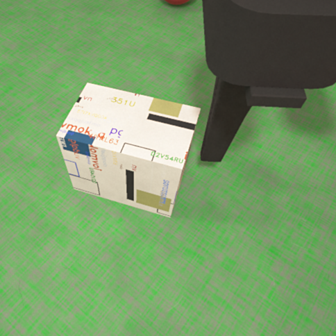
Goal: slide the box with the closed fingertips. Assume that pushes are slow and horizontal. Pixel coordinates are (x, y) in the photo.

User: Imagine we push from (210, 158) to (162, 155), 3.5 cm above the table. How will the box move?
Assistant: It slides along with almost no turn.
